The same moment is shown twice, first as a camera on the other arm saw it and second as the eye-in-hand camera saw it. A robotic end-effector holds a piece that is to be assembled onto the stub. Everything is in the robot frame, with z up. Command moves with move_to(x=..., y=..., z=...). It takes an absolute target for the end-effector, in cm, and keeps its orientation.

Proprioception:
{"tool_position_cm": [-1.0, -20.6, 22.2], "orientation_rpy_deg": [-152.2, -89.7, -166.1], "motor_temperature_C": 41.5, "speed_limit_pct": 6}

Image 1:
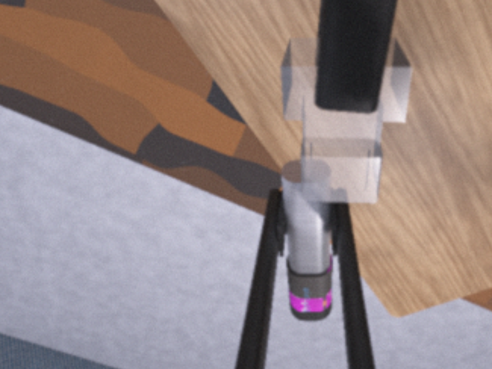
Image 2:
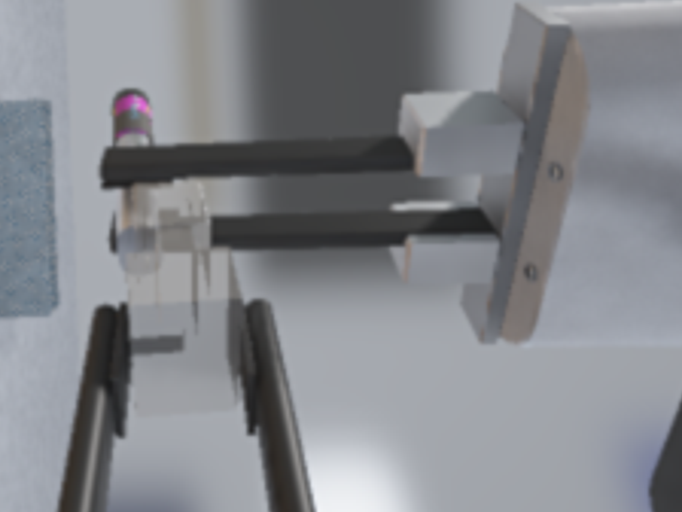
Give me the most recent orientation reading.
[-152.2, -89.7, -166.1]
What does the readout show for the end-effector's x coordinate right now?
-1.0
